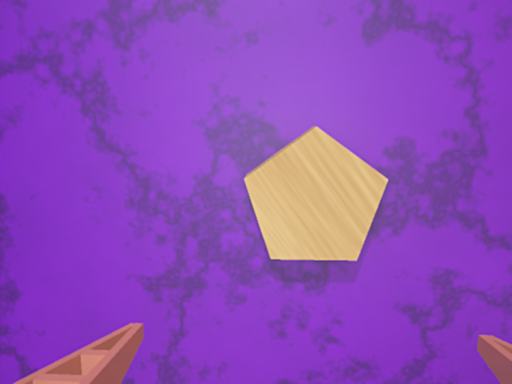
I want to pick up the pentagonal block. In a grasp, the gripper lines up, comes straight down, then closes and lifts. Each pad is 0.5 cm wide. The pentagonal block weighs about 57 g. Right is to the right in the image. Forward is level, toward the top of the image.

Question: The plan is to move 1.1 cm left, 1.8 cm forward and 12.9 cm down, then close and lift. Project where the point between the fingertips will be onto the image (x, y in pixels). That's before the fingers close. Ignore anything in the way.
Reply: (274, 197)

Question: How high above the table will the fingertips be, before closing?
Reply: 0.9 cm

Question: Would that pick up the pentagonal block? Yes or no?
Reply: No
